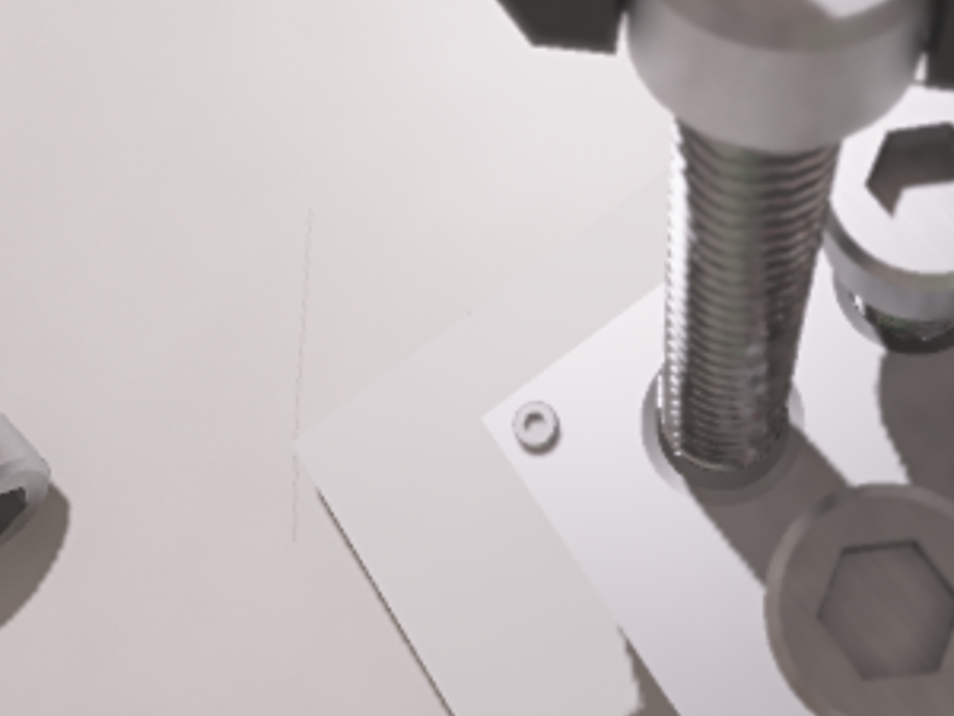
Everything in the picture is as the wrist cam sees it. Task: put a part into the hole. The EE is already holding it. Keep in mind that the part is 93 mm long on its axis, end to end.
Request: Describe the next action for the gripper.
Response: Swing the part's back end 8 degrees left and 12 degrees toward the bottom of the picture, pivoting on its lower end. Then push it straight in.
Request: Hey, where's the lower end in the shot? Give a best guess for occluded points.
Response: (720, 414)
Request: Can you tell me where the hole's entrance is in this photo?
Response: (722, 420)
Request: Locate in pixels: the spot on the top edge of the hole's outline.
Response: (720, 354)
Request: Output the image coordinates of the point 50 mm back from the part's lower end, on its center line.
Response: (748, 208)
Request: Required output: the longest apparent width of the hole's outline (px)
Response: 135 px
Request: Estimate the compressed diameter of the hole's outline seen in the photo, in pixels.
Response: 133 px
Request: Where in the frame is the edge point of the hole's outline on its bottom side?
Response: (723, 489)
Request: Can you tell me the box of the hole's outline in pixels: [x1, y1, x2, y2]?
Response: [655, 354, 789, 489]
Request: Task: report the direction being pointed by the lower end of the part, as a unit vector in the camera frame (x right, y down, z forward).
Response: [0.00, 0.59, 0.81]
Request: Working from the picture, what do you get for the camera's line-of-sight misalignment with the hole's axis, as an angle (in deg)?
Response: 12 degrees
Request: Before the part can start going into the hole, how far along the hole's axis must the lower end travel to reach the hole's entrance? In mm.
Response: Unclear when looking along the axis: probably 0 to 12 mm. A look from the side would help.
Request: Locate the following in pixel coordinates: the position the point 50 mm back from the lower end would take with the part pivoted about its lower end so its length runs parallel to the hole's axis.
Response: (680, 312)
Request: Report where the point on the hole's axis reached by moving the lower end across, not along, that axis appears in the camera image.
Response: (719, 413)
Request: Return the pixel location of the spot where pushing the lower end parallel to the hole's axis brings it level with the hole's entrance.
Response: (723, 422)
